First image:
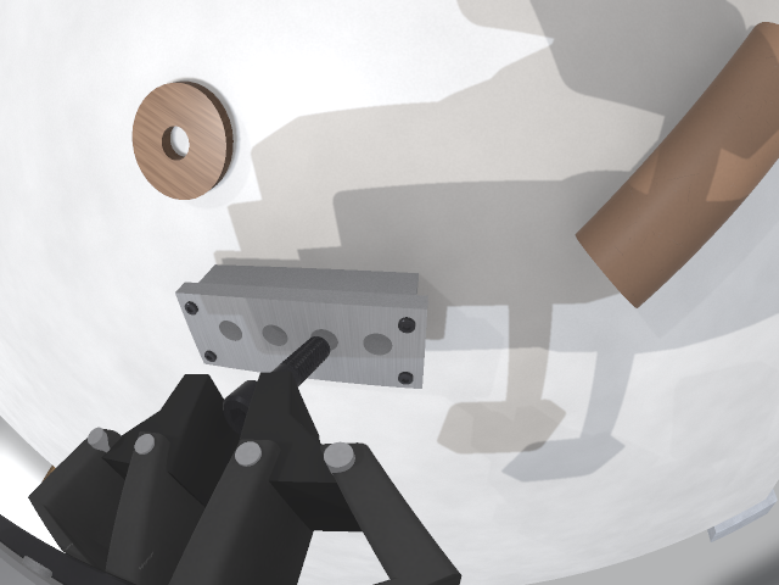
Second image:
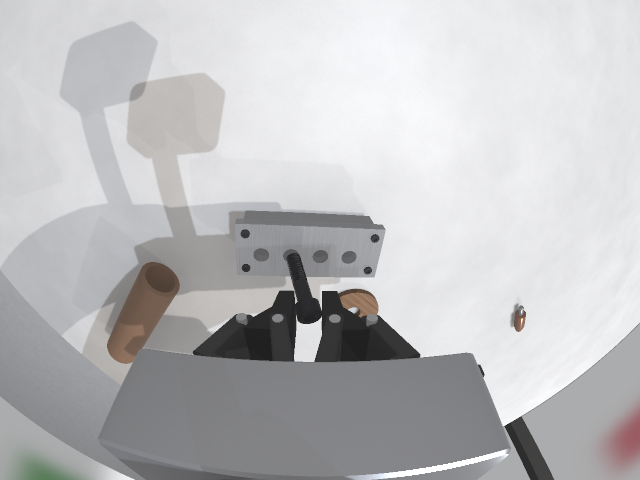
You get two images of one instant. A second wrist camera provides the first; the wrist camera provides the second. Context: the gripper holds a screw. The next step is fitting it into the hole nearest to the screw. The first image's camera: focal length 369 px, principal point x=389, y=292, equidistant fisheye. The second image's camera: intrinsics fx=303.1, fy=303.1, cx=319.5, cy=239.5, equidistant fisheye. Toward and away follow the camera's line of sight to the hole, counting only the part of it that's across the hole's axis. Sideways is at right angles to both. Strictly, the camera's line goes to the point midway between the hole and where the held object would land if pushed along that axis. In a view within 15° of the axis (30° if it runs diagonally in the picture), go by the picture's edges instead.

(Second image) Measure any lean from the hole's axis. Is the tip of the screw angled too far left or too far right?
Too far left
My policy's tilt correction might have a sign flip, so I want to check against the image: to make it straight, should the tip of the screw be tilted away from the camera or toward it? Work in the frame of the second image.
The tip should be tilted away from the camera.
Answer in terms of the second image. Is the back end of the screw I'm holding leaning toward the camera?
No.
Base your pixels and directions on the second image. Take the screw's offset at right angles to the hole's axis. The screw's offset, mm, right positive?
1.1 mm
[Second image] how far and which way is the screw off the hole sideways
1.1 mm right
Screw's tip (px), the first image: x=319, y=347
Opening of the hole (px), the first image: x=324, y=340
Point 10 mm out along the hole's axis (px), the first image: x=315, y=363
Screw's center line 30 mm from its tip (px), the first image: x=263, y=399
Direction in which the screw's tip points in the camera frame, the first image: [0.30, -0.30, 0.90]
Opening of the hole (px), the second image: x=291, y=255
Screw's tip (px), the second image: x=293, y=257
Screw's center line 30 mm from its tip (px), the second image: x=305, y=302
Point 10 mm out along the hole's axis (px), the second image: x=291, y=266
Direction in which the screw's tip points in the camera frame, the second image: [-0.26, -0.70, 0.66]
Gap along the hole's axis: 2.6 mm
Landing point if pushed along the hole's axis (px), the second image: x=292, y=254
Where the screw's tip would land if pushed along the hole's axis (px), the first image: x=321, y=341
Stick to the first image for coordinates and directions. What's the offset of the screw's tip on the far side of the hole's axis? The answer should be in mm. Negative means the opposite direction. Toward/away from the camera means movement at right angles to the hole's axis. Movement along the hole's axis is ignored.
1.0
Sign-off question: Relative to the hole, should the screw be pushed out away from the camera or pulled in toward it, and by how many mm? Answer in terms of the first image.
In toward the camera, 1.0 mm
